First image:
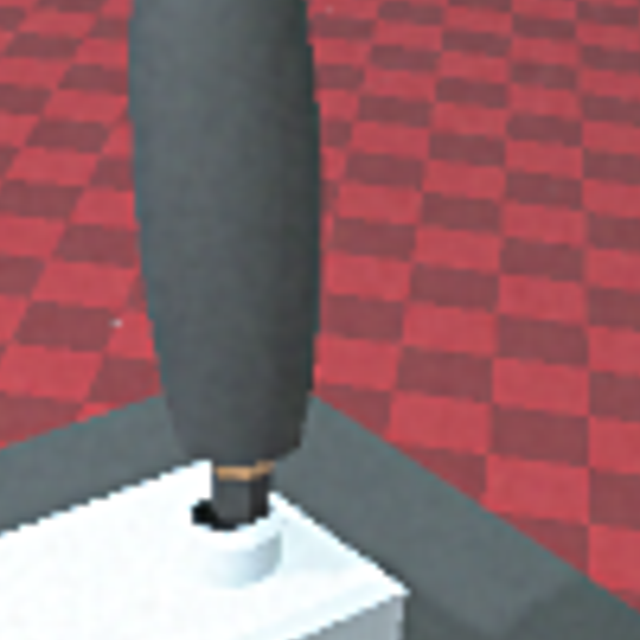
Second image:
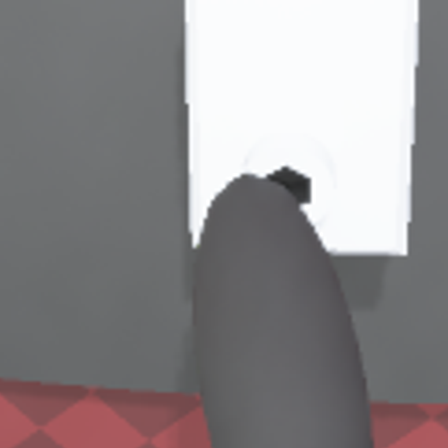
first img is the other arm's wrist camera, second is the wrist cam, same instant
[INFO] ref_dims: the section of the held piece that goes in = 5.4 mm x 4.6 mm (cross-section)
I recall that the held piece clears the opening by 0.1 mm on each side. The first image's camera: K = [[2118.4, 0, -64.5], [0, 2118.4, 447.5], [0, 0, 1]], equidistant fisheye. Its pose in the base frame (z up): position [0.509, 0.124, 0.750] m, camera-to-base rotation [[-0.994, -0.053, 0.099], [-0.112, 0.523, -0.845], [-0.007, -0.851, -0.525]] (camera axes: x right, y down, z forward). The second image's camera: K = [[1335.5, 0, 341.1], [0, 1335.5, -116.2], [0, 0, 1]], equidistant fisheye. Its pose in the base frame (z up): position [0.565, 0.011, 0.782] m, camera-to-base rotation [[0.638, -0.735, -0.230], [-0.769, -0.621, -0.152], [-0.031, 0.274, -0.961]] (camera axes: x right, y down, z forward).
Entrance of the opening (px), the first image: (221, 514)
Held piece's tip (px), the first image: (243, 511)
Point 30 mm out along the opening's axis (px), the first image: (245, 195)
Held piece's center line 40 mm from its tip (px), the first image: (220, 39)
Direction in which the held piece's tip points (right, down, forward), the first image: [0.09, 0.92, 0.38]
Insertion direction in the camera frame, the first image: [0.01, 0.85, 0.53]
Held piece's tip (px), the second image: (247, 191)
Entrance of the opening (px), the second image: (286, 189)
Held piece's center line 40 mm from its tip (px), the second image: (289, 420)
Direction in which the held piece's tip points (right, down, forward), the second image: [-0.15, -0.28, 0.95]
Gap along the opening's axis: 3.0 mm
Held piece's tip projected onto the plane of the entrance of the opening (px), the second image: (250, 178)
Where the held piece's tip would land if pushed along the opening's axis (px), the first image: (240, 541)

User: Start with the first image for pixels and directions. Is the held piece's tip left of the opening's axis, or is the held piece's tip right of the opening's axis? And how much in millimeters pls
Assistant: Right, 1.8 mm

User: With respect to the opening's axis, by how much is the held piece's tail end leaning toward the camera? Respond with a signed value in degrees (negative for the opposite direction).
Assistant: -8

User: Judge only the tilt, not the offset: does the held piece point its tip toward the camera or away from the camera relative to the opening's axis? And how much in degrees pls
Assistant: Toward, 8°

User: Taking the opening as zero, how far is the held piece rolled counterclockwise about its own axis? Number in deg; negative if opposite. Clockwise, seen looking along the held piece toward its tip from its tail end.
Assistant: 4

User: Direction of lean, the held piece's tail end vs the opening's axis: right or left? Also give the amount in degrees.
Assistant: Left, 6°

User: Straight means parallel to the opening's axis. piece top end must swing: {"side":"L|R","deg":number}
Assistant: {"side":"R","deg":6}

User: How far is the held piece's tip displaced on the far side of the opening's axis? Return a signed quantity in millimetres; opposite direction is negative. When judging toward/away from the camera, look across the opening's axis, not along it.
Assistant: -3.9

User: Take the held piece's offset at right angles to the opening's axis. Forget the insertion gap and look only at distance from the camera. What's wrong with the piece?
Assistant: Too close to the camera.

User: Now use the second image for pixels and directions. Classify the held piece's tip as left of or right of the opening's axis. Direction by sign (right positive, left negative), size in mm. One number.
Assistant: -4.2

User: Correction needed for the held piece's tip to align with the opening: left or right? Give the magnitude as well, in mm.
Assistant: Right, 4.2 mm

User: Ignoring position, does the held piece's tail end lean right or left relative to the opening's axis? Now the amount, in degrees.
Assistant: Right, 10°

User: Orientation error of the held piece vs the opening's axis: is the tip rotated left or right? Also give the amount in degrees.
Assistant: Left, 10°
